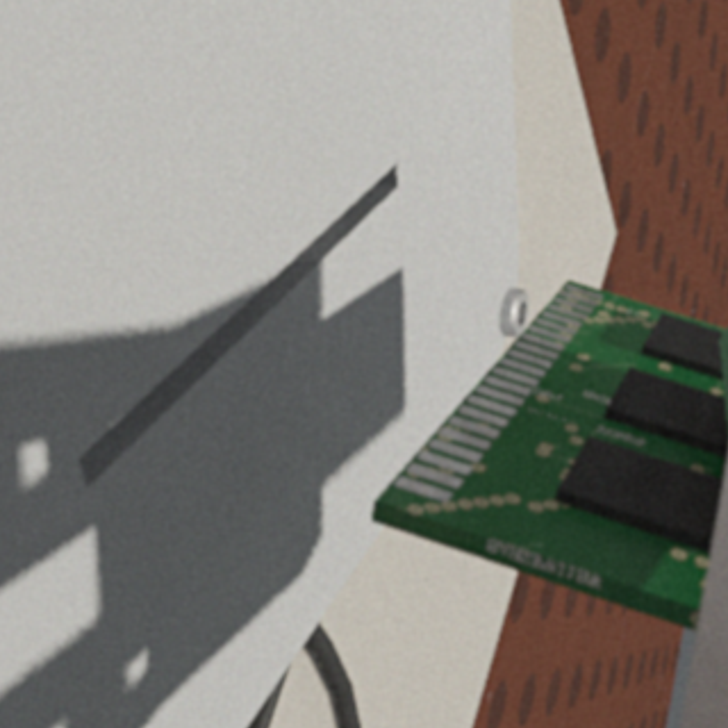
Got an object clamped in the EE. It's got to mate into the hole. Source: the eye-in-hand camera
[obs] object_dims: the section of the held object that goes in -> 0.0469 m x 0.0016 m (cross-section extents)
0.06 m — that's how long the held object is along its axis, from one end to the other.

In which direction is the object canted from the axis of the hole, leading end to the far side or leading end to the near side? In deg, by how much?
near side, 7°
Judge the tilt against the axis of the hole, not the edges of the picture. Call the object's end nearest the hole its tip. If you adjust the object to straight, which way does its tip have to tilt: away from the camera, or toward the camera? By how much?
Away from the camera, 7 degrees
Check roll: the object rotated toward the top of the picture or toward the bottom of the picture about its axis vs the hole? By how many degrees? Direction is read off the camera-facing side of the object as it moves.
up, 12°
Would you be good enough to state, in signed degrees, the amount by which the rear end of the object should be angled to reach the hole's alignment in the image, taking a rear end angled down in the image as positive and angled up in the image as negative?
-8°
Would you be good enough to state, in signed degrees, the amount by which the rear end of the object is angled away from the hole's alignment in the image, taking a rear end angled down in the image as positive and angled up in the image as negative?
+8°
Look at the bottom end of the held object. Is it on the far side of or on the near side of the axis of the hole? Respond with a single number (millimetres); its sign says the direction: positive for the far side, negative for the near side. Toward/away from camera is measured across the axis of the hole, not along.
4
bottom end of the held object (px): (488, 374)
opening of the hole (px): (271, 294)
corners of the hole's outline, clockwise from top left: (78, 457), (396, 162), (398, 186), (86, 488)
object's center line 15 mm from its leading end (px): (669, 432)
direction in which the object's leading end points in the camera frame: [-0.95, -0.30, 0.10]
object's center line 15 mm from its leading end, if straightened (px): (673, 404)
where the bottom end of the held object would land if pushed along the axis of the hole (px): (285, 340)
